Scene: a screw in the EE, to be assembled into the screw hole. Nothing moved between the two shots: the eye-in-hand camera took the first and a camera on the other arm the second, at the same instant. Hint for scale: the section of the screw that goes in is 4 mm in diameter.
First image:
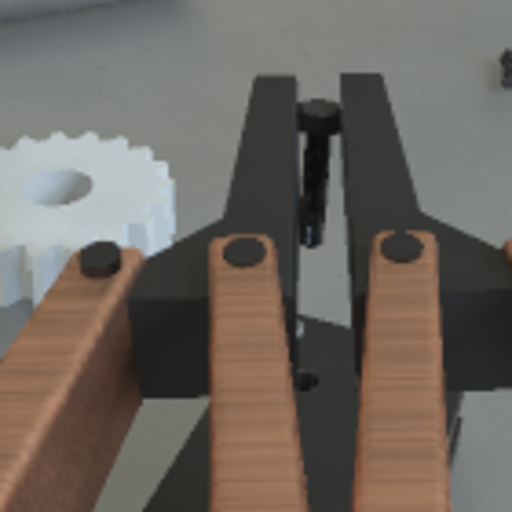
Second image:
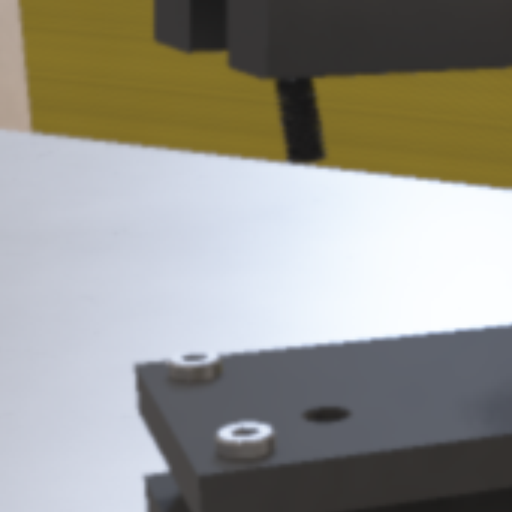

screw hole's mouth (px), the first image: [305, 380]
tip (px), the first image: [310, 242]
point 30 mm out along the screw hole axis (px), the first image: [312, 223]
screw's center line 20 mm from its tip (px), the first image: [319, 118]
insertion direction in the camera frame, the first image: [-0.04, 0.91, 0.42]
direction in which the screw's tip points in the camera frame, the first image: [-0.06, 0.95, 0.31]
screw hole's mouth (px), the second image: [326, 414]
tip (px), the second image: [307, 159]
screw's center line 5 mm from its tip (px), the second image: [298, 107]
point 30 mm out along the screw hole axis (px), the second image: [311, 117]
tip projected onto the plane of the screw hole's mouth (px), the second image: [320, 416]
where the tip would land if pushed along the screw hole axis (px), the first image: [304, 376]
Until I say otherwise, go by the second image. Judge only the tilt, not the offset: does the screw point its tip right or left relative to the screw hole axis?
right
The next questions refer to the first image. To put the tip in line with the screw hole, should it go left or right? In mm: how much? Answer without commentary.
right, 0.1 mm
